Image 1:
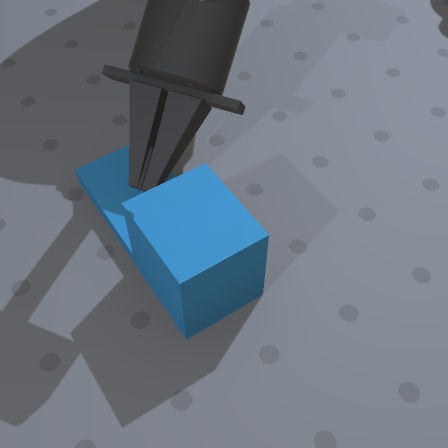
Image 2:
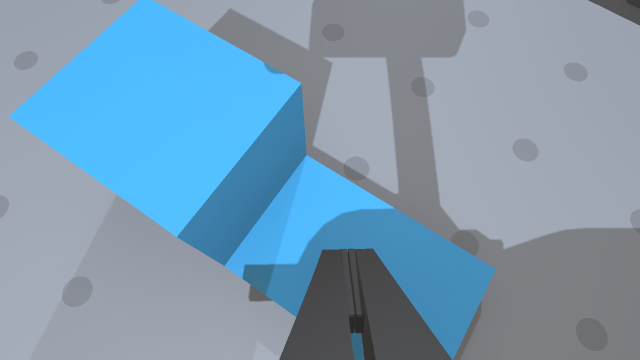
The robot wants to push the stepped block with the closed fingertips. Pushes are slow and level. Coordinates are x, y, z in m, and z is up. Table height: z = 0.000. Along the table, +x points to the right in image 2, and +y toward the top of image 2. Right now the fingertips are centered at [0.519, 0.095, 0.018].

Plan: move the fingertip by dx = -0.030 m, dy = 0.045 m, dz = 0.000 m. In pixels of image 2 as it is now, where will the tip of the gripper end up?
[265, 137]

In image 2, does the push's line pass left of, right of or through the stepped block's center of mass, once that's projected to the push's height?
Right of it

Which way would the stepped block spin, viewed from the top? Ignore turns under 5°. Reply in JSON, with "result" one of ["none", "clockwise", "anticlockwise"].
{"result": "anticlockwise"}

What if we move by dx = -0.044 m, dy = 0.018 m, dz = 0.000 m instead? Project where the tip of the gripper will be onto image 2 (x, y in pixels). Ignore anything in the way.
[221, 204]

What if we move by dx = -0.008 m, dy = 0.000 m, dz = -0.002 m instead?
[323, 257]
